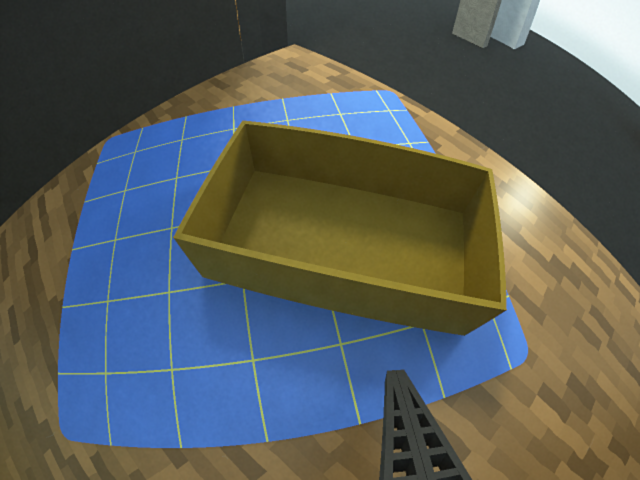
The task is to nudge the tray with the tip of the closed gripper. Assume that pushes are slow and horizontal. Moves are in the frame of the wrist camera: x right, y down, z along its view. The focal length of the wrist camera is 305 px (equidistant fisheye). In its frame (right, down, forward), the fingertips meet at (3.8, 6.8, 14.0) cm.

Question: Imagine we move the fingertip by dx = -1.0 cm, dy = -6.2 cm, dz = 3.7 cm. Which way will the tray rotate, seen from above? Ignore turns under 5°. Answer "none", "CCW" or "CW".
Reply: none

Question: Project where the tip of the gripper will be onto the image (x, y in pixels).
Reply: (366, 251)
